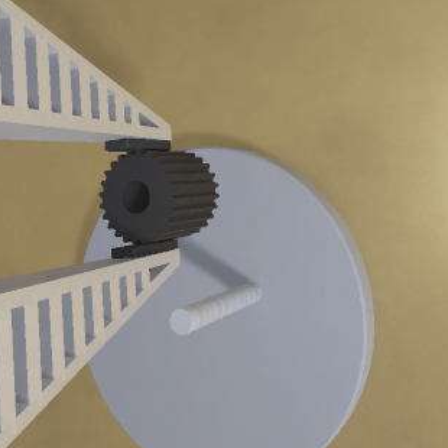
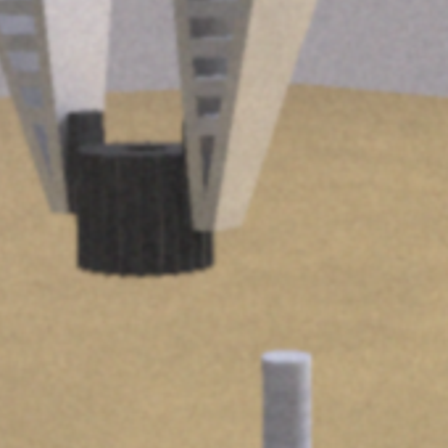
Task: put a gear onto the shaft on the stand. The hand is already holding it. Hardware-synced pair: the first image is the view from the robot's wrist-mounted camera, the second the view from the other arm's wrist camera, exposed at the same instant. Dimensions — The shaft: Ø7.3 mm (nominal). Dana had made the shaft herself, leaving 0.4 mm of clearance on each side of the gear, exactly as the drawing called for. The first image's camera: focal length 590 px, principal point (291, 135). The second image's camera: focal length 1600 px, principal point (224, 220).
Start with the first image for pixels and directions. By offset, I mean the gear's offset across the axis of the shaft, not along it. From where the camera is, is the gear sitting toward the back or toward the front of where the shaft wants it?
front
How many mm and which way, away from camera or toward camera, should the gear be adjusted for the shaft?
15 mm away from the camera.
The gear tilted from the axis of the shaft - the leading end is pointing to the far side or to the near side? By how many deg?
0°
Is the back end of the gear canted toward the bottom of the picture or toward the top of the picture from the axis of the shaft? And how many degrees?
0°
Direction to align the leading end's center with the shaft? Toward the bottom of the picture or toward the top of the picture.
down
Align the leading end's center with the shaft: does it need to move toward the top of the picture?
no
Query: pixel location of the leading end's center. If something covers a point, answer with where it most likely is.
(182, 193)
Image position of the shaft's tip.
(180, 321)
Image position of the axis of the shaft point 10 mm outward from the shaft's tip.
(159, 330)
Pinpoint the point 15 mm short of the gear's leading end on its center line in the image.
(147, 196)
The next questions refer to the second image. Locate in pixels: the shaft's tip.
(286, 356)
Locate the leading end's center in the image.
(145, 265)
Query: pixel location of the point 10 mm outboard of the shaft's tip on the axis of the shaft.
(286, 289)
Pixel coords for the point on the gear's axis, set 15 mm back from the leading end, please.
(144, 174)
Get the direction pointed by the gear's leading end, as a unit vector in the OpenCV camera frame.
[0.01, 0.99, 0.15]
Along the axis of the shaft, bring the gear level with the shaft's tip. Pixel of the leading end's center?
(146, 315)
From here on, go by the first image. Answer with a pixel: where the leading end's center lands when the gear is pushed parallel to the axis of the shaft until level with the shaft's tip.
(200, 192)
